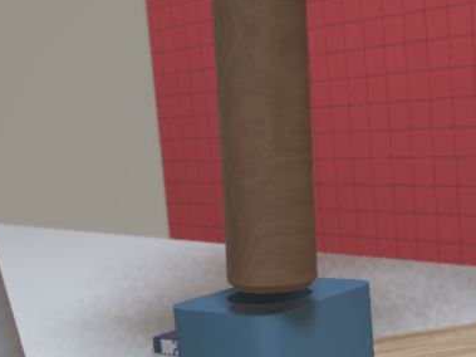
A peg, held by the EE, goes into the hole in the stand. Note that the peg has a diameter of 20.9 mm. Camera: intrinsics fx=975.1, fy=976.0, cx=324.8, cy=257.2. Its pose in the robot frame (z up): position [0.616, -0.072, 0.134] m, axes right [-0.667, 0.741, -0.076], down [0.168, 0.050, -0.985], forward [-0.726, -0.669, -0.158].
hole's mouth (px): (269, 294)
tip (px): (272, 286)
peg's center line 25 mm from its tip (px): (267, 178)
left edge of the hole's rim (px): (226, 298)
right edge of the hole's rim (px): (312, 291)
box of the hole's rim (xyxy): [226, 286, 312, 304]
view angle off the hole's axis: 79°
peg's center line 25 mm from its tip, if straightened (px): (263, 178)
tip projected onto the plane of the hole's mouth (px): (274, 309)

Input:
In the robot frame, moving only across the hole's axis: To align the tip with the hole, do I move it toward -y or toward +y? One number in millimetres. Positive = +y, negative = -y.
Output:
-13.9

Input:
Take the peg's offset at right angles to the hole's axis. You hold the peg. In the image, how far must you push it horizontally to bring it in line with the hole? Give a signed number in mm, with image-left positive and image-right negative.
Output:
+0.9 mm

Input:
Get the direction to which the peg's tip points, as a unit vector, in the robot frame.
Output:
[0.03, -0.02, -1.00]

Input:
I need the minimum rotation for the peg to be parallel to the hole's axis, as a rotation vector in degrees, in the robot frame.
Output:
[1, 2, 0]

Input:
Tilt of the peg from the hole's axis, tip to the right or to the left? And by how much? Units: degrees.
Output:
2° left

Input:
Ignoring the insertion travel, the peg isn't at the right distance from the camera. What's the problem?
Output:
It's too close to the camera.
